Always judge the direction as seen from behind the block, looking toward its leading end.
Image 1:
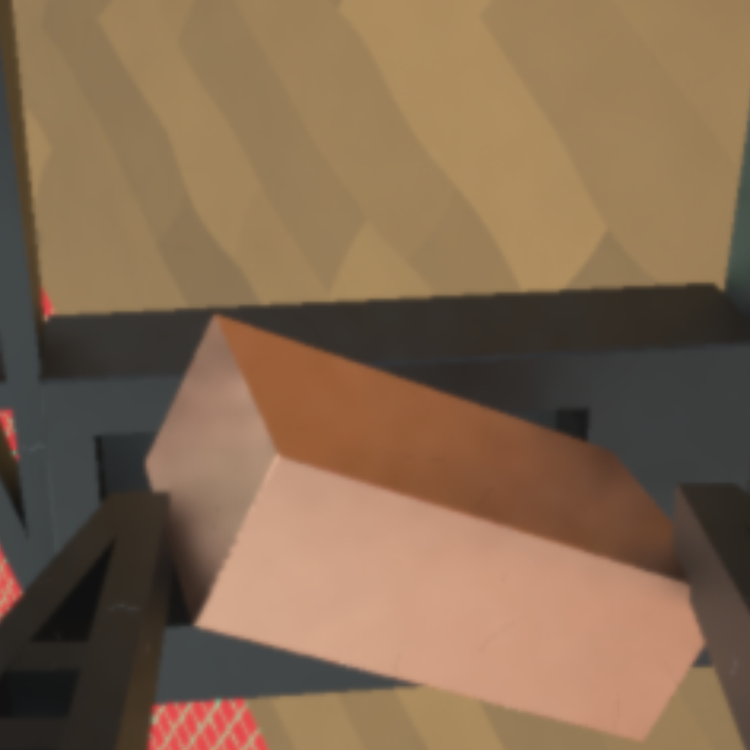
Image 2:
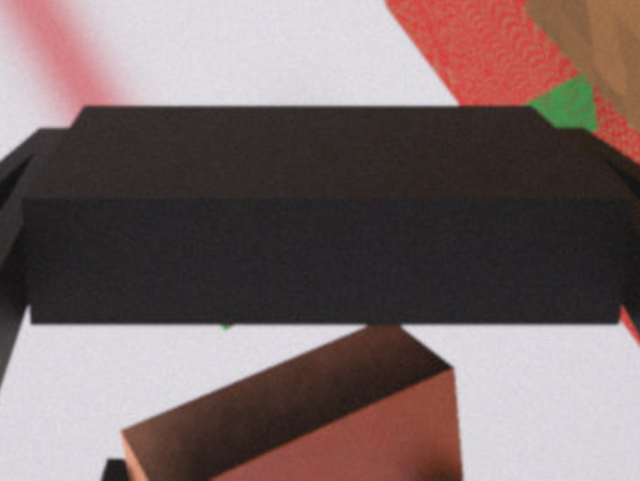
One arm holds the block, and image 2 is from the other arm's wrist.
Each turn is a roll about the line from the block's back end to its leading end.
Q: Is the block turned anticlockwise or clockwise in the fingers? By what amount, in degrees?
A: 26.5 degrees clockwise
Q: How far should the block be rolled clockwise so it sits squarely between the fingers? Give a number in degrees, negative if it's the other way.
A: -26.5
